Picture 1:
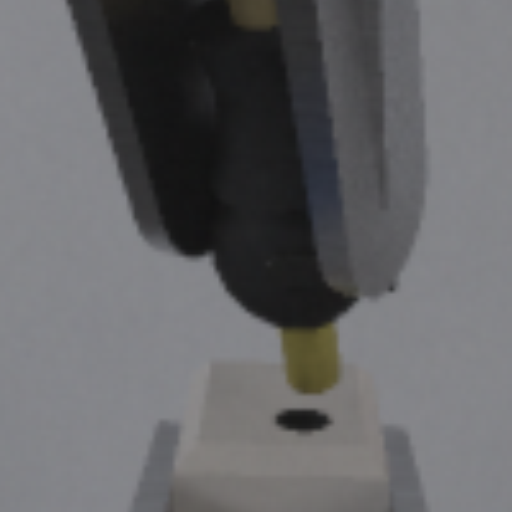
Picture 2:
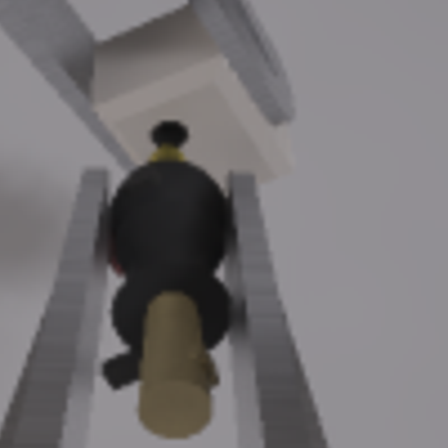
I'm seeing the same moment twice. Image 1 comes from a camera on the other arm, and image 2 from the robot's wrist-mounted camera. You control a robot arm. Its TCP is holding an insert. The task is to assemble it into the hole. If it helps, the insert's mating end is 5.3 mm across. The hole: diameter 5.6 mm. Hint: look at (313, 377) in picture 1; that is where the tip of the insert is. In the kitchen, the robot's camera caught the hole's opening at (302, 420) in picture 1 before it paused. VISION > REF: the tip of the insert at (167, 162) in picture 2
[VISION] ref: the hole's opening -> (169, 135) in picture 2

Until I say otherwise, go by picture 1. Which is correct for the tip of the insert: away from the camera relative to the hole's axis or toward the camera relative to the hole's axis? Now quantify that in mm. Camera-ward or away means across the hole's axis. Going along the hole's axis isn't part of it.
1.0 mm away

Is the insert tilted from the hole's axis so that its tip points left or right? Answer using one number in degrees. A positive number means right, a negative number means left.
7

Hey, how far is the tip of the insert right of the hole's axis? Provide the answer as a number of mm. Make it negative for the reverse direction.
0.9

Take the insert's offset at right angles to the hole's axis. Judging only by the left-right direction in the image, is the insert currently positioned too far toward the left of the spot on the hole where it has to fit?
No

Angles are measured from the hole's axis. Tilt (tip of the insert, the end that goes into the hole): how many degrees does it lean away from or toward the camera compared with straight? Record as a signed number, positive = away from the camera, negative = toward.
16°

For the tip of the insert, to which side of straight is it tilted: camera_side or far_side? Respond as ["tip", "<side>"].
["tip", "far_side"]
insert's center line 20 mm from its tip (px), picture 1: (290, 193)
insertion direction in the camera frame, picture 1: [-0.02, 0.91, 0.42]
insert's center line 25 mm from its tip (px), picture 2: (170, 260)
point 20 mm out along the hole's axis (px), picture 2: (173, 243)
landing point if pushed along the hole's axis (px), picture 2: (166, 142)
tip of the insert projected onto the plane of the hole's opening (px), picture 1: (312, 416)
